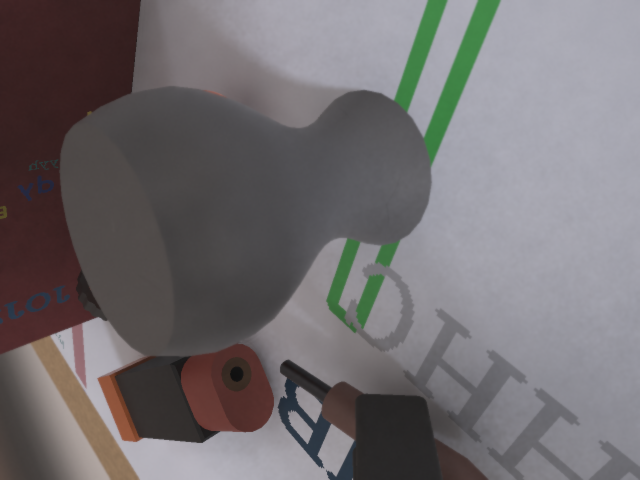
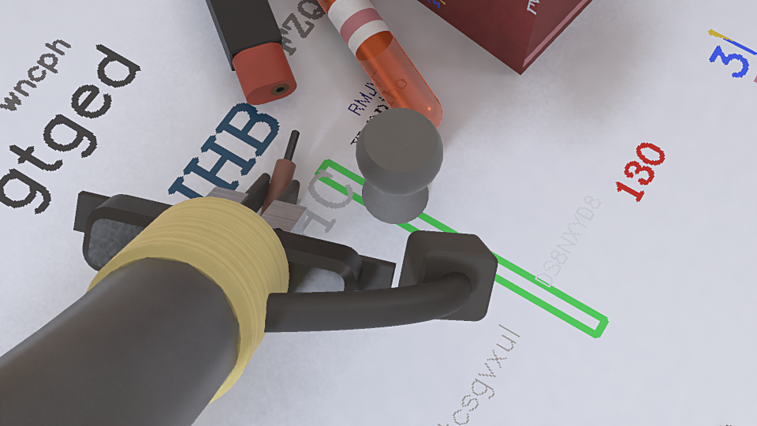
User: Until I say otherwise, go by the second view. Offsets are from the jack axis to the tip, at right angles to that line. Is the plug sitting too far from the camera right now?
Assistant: Yes

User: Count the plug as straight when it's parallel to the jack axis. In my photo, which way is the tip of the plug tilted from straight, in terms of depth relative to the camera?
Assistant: Away from the camera

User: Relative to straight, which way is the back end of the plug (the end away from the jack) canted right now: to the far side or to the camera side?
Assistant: Camera side

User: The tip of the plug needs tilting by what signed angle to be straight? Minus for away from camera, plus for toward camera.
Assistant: +6°

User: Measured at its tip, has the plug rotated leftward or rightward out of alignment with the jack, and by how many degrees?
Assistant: Rightward, 33°

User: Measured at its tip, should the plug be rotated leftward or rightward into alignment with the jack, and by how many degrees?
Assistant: Leftward, 33°
